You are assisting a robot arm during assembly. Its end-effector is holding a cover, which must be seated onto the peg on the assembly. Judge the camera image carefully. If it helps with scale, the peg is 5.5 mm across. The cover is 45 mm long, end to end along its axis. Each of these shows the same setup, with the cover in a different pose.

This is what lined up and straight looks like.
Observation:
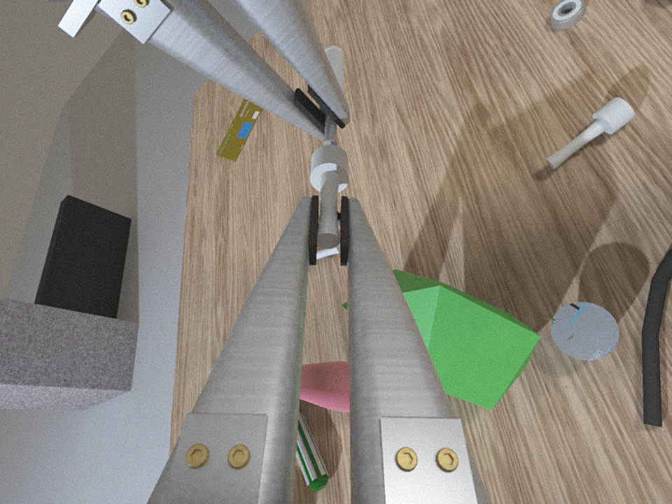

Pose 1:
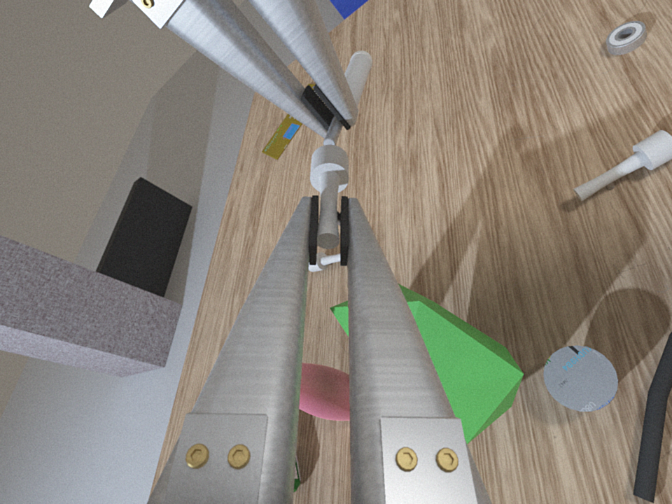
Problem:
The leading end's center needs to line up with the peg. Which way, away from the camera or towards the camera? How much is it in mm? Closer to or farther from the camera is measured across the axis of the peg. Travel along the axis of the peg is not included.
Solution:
0.0 mm

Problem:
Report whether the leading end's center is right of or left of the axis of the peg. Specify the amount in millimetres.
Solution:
right, 2.6 mm
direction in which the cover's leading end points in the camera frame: [0.01, -0.76, 0.65]
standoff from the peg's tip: 9.9 mm

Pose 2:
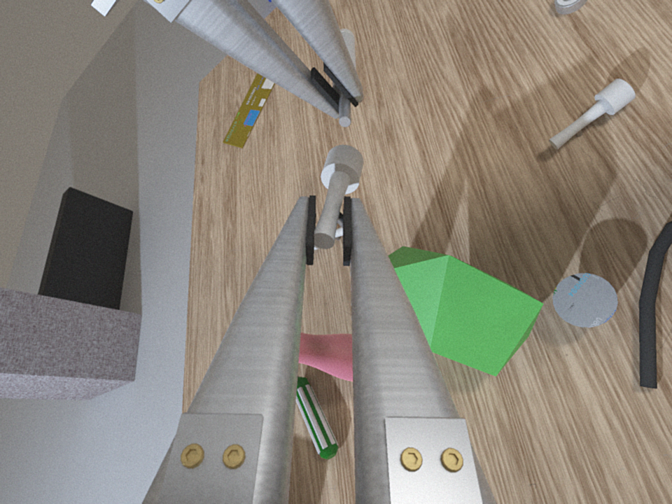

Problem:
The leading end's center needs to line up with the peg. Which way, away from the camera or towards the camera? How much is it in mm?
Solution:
towards, 1.2 mm

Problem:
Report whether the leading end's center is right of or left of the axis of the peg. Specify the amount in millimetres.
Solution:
left, 0.1 mm

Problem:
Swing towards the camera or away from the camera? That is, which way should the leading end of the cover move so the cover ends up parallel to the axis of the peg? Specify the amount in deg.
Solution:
towards, 1°
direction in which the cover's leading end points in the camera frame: [0.18, -0.75, 0.63]
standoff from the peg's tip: 25.9 mm

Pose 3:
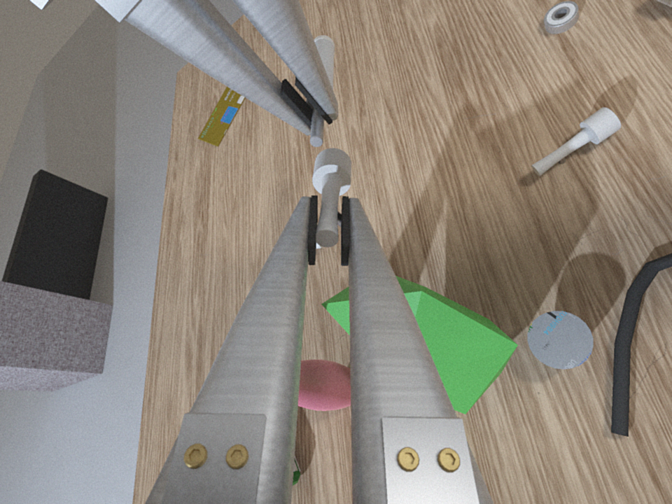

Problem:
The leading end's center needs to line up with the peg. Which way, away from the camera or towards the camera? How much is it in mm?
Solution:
towards, 5.7 mm

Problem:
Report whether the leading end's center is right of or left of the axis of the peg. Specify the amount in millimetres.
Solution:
right, 7.3 mm

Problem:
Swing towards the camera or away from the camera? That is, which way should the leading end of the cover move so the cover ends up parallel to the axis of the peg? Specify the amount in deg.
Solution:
towards, 5°
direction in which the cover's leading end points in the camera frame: [0.04, -0.71, 0.70]
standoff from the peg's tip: 6.3 mm

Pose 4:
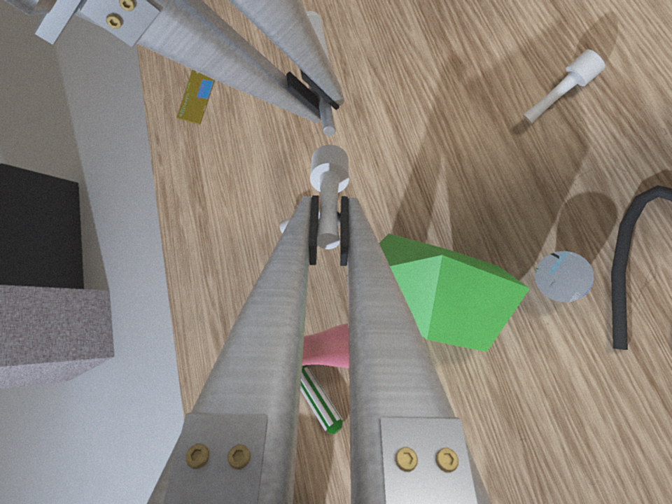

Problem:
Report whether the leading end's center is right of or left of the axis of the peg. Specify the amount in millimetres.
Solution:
left, 1.9 mm

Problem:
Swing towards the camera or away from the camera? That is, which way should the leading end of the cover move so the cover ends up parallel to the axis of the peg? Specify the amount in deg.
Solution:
towards, 10°
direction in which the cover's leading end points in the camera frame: [0.01, -0.76, 0.65]
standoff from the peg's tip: 16.8 mm
